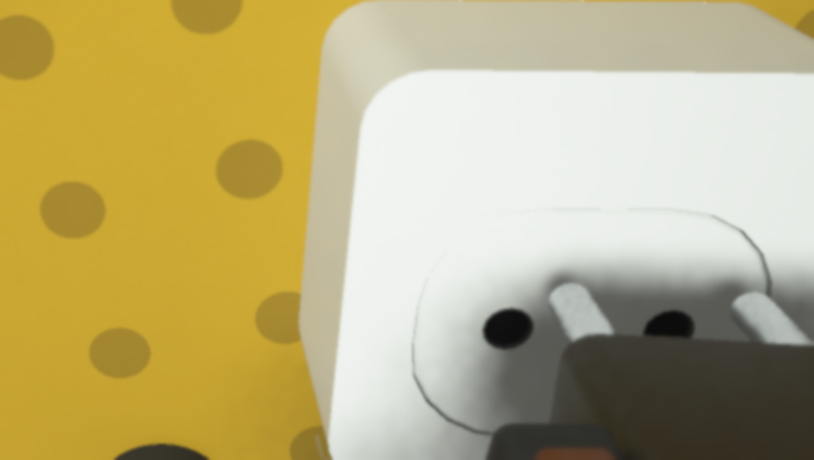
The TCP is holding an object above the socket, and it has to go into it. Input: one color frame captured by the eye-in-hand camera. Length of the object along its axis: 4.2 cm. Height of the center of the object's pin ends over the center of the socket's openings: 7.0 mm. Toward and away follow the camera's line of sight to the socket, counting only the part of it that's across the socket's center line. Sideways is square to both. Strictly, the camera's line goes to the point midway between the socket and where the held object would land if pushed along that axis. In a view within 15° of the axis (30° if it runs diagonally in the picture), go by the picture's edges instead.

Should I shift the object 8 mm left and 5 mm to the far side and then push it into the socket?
Not yet. Swing the object's rear end 5 degrees to the far side, pivoting on its tip. Then make that move, and push it straight in.
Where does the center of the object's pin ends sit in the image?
(657, 303)
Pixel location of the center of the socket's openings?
(588, 330)
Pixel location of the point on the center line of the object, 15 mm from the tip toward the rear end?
(724, 387)
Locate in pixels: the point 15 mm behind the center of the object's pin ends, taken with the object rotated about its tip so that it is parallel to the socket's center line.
(734, 396)
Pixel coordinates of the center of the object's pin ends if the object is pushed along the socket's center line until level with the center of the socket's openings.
(628, 267)
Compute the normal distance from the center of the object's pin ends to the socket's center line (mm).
9 mm
